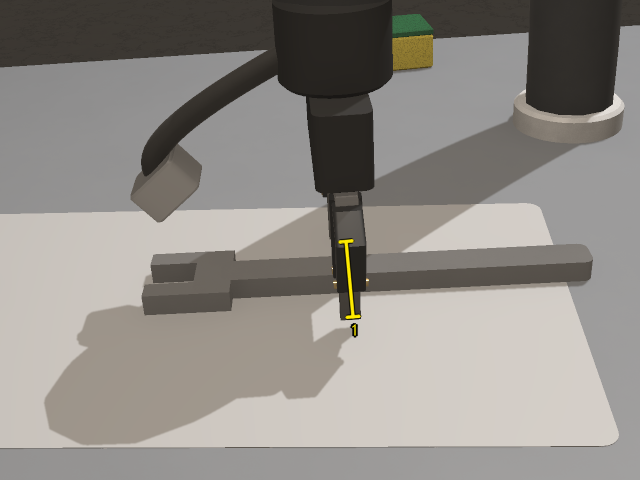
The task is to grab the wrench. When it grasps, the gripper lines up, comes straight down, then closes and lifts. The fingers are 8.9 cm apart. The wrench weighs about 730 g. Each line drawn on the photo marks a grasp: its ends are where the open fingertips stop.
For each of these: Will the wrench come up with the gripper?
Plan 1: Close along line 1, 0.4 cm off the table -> Yes
